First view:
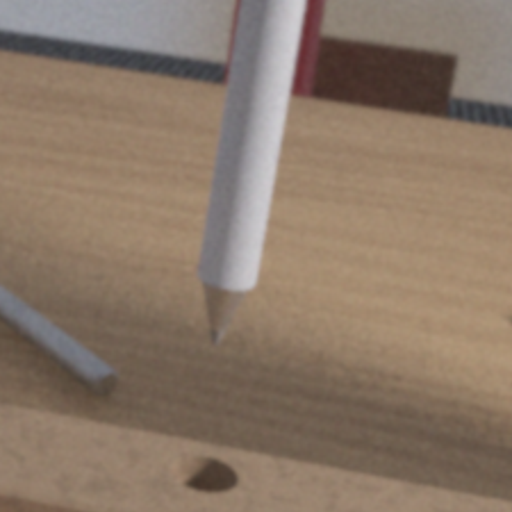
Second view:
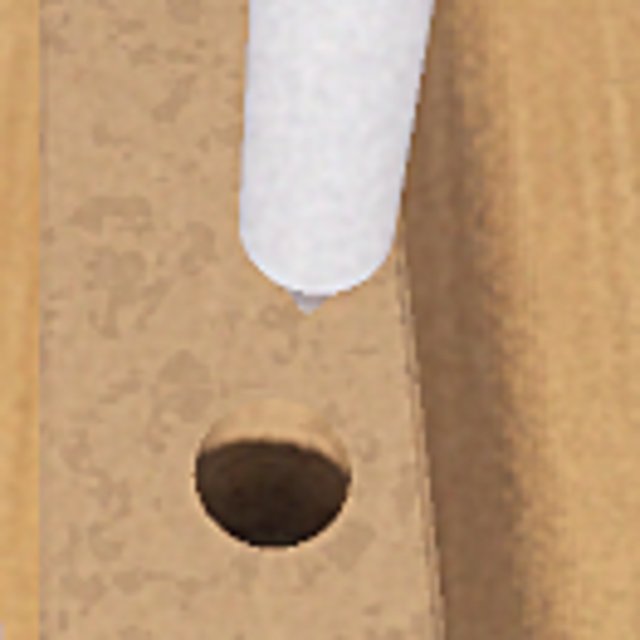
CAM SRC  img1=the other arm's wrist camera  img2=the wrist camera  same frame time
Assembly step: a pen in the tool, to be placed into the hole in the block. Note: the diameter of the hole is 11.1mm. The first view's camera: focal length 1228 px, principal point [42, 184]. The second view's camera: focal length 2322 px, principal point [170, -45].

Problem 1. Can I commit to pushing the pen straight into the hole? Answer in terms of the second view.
Not yet. Move the pen 1.9 mm left and 1.7 mm towards the camera. Then slide it straight in.
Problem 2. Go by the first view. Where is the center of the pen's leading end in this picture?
[215, 343]
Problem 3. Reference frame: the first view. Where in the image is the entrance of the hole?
[204, 473]
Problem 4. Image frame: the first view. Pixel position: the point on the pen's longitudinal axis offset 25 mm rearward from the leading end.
[239, 196]
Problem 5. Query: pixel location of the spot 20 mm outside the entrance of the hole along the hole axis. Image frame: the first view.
[221, 364]
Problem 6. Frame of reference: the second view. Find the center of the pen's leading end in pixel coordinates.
[307, 306]
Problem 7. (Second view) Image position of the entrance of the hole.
[272, 472]
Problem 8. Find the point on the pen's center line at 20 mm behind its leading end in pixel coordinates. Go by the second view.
[324, 148]
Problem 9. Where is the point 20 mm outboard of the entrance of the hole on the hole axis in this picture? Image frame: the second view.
[276, 346]
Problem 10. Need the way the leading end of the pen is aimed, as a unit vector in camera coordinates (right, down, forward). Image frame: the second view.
[0.00, 0.56, 0.83]
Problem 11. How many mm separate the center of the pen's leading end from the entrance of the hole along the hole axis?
22.4 mm
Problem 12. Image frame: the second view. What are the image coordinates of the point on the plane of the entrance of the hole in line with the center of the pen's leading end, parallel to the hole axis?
[300, 451]
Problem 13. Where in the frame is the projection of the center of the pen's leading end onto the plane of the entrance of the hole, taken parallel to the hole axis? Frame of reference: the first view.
[197, 465]
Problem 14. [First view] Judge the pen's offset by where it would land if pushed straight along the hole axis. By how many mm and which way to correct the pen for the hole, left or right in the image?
1.4 mm right
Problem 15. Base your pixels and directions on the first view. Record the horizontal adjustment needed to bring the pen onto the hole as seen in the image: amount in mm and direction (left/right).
1.4 mm right
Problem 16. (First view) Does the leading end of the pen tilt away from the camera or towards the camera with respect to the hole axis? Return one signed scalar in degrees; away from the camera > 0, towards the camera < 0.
-1
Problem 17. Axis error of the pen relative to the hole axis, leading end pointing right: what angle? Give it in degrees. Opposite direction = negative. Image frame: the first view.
-1
